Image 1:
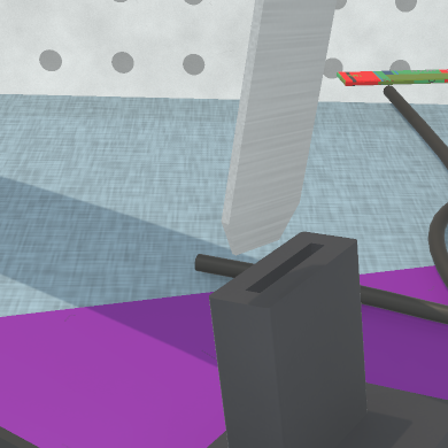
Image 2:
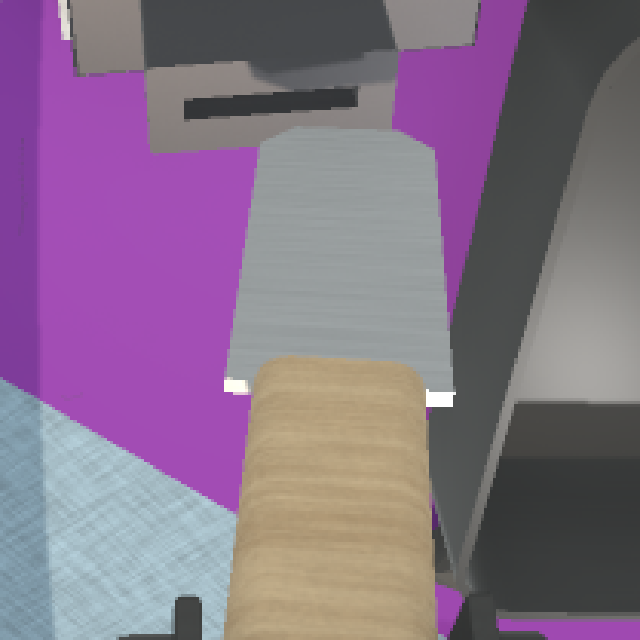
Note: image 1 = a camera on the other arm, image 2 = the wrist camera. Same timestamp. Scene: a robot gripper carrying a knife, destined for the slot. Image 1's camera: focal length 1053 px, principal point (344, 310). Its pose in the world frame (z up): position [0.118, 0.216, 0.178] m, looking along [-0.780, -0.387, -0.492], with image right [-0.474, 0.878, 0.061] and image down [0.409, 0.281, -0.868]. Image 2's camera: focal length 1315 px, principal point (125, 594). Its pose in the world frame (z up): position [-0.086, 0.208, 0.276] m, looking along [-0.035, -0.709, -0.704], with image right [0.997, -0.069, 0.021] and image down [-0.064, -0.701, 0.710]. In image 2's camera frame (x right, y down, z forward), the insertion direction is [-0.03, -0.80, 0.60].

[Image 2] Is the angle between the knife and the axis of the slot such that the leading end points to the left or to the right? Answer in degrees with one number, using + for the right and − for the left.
+6
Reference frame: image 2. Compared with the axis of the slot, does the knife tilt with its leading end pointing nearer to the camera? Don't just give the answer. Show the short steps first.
Leading end at (347, 131)
50 mm back along its center line: (341, 287)
If it were straight, that would be at (395, 347)
The difference has a component of 63.3 px nearer to the camera
At about 5.6 px/mm, that's 63.3 / 5.6 = 11.3 mm
Its back end leans asin(11.3 / 50) = 13° that way, so its leading end points further from the camera
=> No
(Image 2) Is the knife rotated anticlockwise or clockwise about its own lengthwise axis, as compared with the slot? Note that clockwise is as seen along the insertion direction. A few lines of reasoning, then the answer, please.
Across its leading end, its midline runs from (295, 129) to (398, 133)
Matched to the slot, that would run from (295, 131) to (398, 131)
So it's rolled about 2° clockwise
=> Clockwise
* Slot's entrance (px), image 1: (286, 266)
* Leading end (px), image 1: (256, 246)
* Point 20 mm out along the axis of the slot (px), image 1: (278, 182)
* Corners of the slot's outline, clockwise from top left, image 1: (244, 290), (310, 242), (325, 245), (260, 293)
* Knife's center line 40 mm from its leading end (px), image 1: (287, 60)
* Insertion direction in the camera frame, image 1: [0.06, 0.90, 0.43]
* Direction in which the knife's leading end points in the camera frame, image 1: [-0.19, 0.90, 0.39]
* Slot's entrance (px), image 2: (270, 103)
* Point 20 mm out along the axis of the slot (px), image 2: (283, 178)
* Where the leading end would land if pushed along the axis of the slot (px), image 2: (339, 97)
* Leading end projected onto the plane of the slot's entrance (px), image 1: (260, 286)
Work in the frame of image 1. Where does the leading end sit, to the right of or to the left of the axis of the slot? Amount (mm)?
Left, 6.2 mm
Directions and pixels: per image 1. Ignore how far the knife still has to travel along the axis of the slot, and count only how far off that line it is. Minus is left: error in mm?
-6.2 mm
